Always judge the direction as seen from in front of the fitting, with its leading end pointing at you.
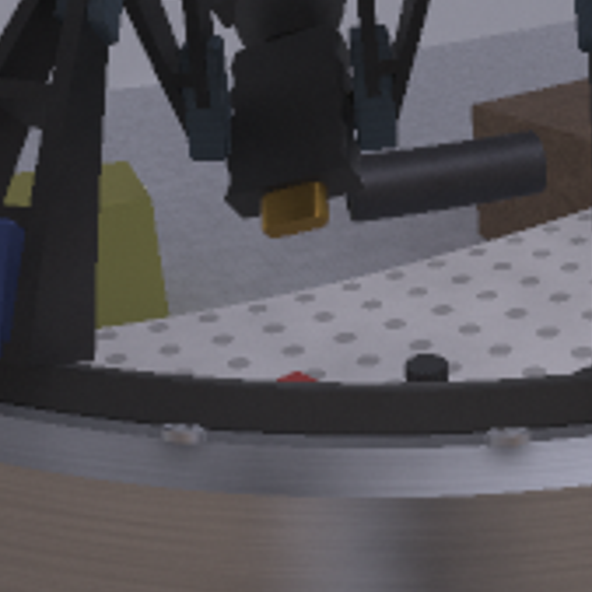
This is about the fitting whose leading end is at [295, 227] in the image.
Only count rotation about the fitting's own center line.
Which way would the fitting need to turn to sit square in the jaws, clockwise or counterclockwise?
clockwise
